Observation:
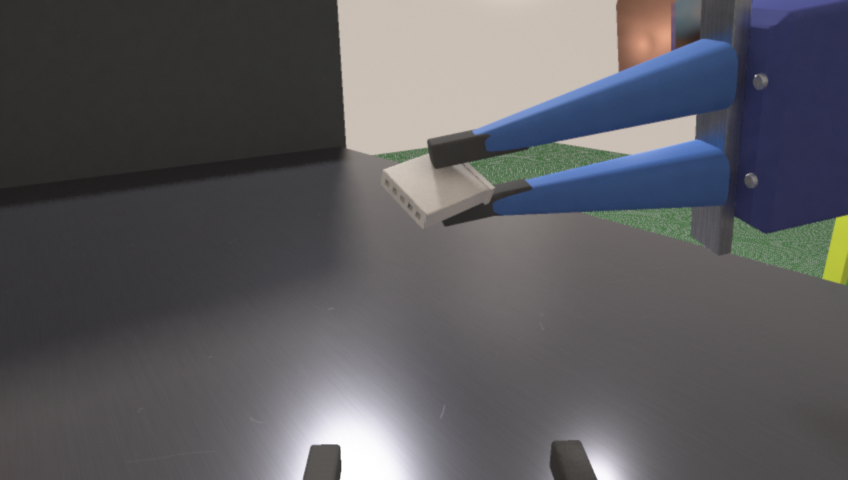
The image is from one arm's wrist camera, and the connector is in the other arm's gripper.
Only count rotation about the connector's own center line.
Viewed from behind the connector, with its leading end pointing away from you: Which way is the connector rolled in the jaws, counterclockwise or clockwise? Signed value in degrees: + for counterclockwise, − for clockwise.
29
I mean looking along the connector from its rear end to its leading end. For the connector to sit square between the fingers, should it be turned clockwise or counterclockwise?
Clockwise
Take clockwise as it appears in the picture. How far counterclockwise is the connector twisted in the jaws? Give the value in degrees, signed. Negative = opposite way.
-29
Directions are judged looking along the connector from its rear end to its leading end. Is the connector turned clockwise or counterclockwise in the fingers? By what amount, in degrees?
Counterclockwise, 29°
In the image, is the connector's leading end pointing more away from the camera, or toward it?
Toward
